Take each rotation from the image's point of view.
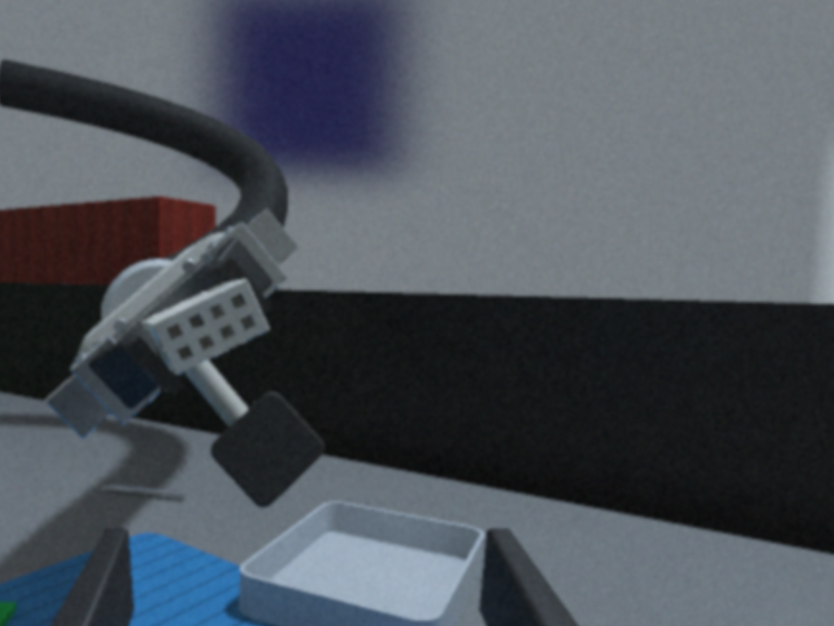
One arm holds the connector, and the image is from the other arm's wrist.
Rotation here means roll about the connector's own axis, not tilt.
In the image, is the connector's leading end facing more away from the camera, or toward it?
toward
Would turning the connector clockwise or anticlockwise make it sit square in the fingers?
anticlockwise
